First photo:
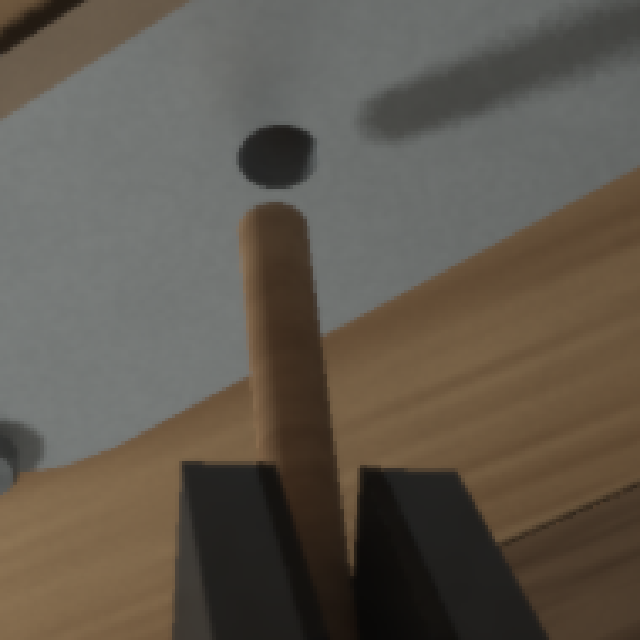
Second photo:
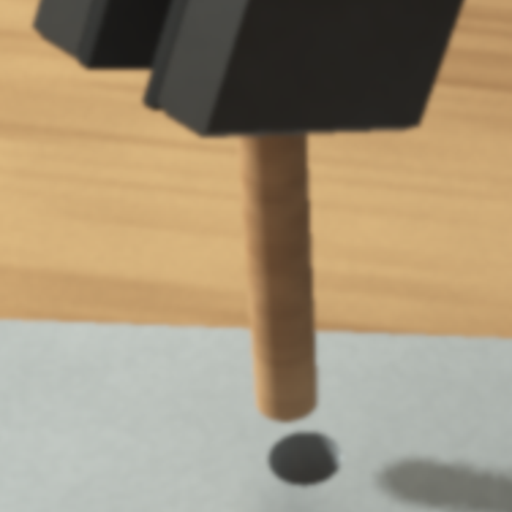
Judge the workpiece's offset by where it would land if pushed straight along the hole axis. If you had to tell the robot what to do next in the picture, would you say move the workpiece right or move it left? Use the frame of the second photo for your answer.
I'd say move it right.
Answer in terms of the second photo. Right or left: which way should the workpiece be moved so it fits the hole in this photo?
right
